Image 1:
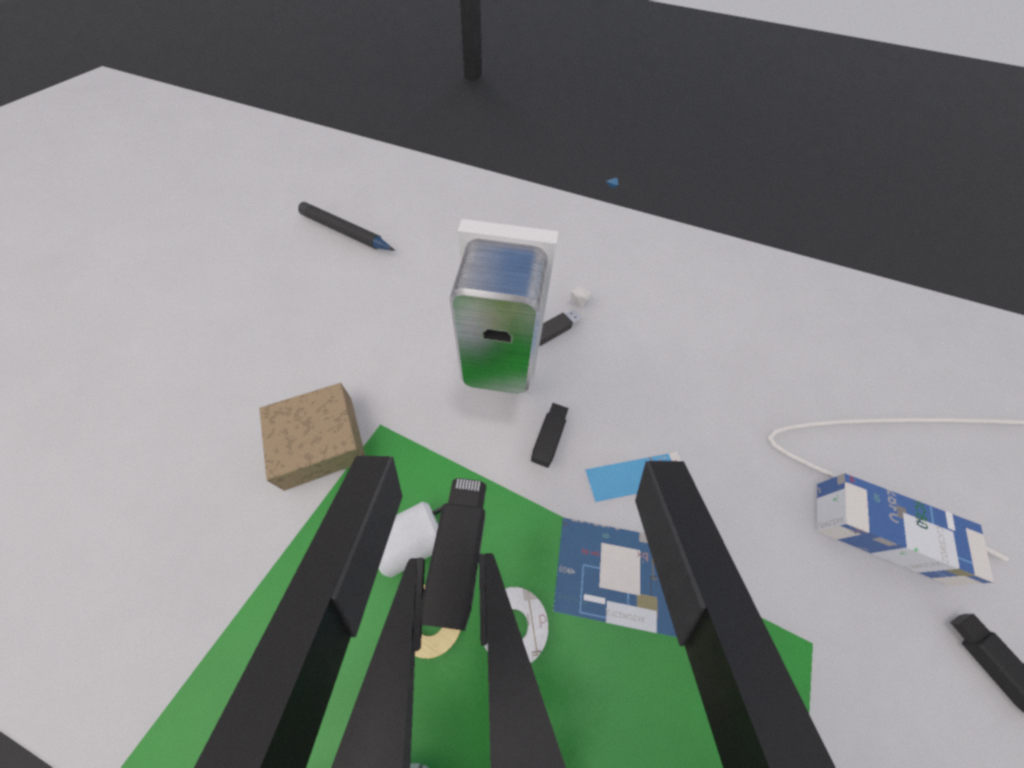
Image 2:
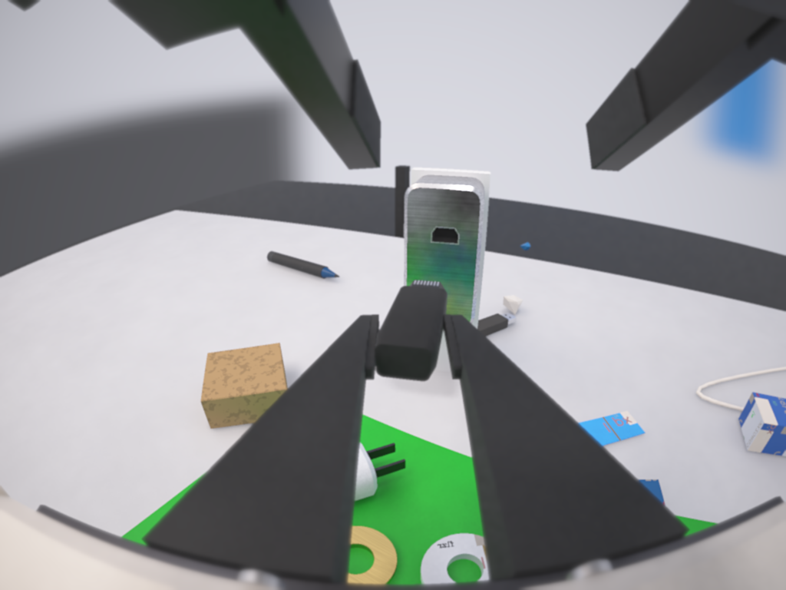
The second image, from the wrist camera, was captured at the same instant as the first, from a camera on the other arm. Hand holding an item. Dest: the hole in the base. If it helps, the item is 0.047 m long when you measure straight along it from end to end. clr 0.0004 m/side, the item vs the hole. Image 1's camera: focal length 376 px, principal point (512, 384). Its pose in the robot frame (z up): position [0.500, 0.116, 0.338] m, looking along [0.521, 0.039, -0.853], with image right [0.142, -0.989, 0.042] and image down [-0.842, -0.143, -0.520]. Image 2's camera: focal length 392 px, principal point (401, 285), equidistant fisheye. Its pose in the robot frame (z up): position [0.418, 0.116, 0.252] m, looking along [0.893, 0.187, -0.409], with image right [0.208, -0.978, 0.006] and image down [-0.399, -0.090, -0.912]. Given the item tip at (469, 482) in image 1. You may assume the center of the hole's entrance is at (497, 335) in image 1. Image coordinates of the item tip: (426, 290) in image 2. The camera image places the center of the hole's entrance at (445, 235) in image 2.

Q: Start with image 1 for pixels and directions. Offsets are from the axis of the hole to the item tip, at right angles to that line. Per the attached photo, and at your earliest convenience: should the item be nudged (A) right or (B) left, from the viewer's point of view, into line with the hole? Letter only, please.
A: B
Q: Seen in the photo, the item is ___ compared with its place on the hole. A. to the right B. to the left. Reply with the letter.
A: A
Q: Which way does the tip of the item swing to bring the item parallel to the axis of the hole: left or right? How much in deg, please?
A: Right, 1.3 degrees
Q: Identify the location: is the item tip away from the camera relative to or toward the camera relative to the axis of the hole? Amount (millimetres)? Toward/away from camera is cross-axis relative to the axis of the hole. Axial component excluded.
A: Toward, 1.7 mm
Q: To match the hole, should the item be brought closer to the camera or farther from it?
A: Farther
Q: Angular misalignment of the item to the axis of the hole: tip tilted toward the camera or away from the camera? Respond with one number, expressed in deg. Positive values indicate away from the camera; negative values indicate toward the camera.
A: 2.5
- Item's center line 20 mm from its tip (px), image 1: (459, 536)
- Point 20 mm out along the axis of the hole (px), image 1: (490, 369)
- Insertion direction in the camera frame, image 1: [0.14, -0.84, 0.52]
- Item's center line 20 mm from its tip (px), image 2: (418, 315)
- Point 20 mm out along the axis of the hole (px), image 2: (440, 247)
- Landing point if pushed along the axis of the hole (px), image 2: (447, 232)
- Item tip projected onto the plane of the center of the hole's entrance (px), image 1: (500, 333)
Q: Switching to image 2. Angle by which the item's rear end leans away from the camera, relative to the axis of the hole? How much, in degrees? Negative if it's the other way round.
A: -2.7
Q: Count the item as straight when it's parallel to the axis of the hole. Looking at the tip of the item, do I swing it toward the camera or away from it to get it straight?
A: Toward
